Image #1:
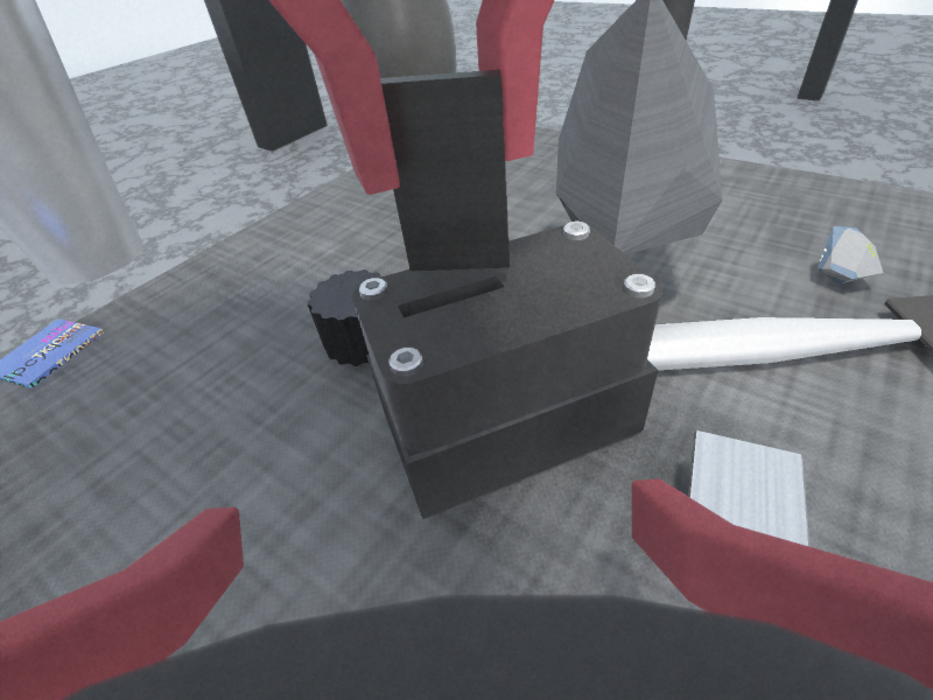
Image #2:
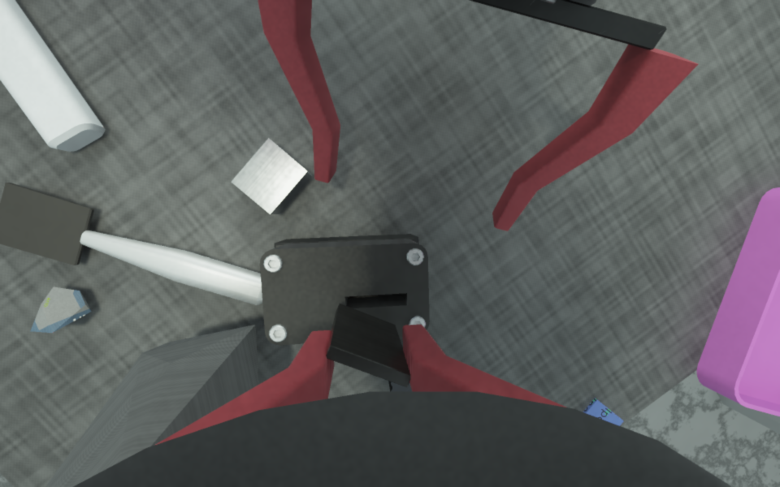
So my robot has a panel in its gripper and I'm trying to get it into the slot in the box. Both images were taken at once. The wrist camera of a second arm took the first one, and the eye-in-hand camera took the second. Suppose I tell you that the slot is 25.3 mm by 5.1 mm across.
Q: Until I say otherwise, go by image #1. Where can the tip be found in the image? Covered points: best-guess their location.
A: (460, 265)
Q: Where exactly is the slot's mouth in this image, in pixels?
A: (451, 296)
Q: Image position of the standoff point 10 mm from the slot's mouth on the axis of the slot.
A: (446, 260)
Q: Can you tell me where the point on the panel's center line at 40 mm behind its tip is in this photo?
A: (437, 85)
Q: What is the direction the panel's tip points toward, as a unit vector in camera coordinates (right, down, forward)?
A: [0.08, 0.71, 0.70]
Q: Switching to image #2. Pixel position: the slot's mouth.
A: (376, 301)
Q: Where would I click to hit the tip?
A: (365, 318)
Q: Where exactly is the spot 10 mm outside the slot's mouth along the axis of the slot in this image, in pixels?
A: (377, 308)
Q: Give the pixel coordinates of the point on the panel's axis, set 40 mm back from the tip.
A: (369, 364)
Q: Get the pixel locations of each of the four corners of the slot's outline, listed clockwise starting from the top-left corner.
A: (345, 296), (407, 293), (407, 305), (345, 309)
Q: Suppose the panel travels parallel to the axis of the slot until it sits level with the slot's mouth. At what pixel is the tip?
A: (365, 315)
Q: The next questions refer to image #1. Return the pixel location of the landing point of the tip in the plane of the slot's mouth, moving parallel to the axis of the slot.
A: (461, 278)
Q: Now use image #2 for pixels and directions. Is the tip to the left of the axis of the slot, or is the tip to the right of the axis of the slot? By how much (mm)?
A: left, 4.9 mm
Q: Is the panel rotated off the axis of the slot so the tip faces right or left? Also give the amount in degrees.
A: left, 1°
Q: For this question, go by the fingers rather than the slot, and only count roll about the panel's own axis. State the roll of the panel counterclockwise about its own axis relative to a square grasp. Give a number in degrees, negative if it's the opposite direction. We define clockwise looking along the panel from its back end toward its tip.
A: -25
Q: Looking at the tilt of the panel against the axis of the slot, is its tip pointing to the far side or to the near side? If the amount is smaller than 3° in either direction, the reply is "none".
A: none
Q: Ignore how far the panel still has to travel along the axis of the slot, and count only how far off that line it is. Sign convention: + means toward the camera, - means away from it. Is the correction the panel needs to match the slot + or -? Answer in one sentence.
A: The correction is +.
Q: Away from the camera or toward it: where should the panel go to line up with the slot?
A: Toward it
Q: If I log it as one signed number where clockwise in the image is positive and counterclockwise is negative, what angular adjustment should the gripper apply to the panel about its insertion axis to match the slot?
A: -25°
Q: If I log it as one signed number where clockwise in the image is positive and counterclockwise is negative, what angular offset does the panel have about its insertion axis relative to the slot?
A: 25°
